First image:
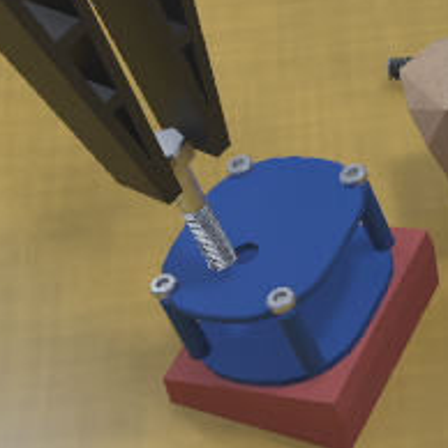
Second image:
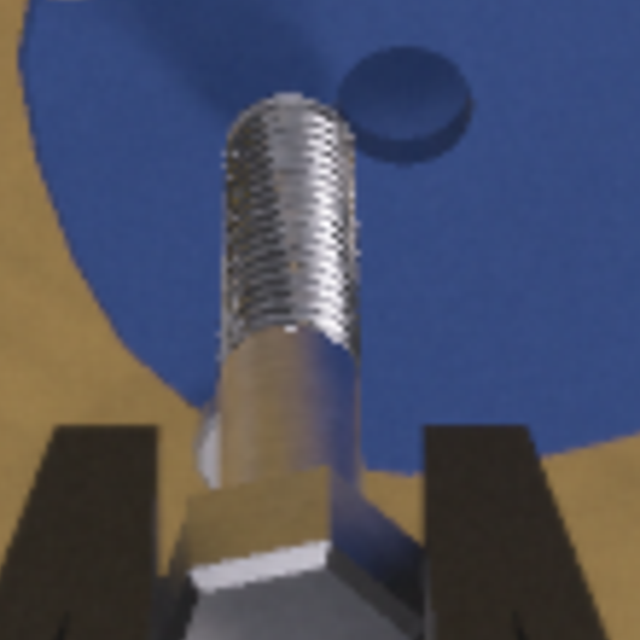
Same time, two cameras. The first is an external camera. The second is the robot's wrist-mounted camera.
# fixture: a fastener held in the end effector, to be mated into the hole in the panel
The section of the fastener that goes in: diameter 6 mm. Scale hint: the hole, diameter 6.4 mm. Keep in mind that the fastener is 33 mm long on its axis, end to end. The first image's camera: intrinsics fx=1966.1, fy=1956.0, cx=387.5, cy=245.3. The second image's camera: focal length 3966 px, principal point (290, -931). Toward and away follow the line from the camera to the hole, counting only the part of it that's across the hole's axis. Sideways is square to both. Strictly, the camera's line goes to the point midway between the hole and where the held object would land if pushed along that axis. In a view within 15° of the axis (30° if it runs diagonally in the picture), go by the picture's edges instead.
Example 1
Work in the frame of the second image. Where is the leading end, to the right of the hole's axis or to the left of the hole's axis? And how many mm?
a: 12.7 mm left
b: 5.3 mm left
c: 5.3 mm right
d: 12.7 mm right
b

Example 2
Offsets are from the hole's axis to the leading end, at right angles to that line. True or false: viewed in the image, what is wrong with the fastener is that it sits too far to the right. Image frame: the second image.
False

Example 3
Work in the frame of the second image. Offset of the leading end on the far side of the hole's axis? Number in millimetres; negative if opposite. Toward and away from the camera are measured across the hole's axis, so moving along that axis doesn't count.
0.1

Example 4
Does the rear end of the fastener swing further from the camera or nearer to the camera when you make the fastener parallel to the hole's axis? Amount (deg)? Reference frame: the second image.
0°
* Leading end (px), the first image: (222, 261)
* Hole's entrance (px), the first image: (244, 253)
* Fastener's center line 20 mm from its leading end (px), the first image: (186, 192)
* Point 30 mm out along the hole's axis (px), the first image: (190, 149)
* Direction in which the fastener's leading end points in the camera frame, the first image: [0.30, 0.69, 0.66]
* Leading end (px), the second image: (289, 146)
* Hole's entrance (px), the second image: (404, 105)
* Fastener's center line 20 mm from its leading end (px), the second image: (289, 433)
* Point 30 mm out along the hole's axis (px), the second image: (425, 547)
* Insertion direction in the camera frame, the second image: [0.00, -0.32, 0.95]
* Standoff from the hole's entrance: 3.0 mm
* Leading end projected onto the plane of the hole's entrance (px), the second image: (289, 109)
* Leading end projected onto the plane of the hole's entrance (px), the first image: (228, 270)
